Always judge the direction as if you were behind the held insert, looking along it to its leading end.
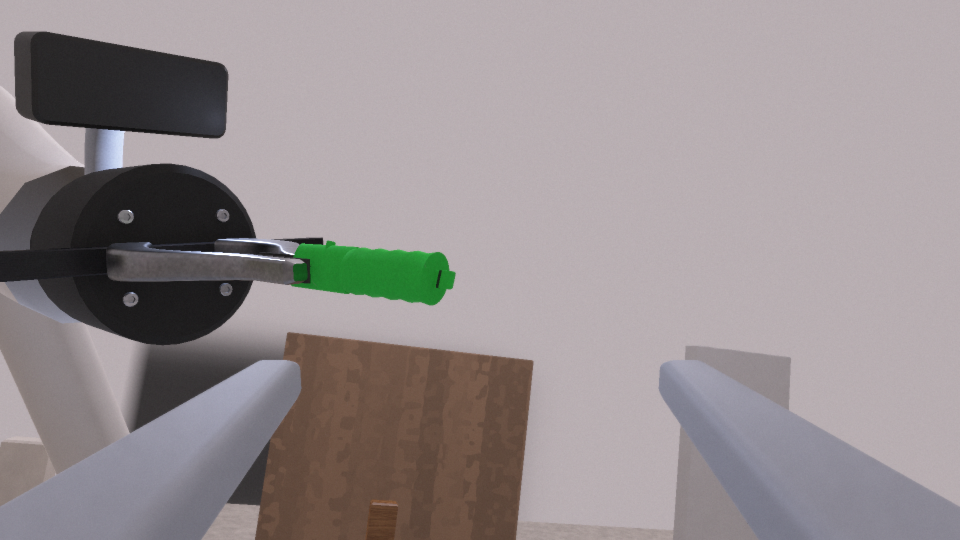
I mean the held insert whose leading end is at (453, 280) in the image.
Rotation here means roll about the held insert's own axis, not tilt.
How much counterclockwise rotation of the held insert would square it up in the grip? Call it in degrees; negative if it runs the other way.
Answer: -17.9
